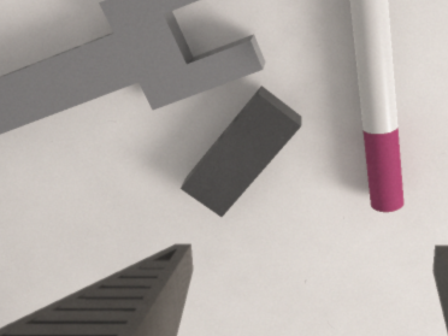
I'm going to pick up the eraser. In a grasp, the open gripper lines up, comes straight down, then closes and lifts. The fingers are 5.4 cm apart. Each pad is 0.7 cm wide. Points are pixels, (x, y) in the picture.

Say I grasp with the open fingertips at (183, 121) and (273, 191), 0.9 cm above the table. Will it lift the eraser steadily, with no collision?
Yes
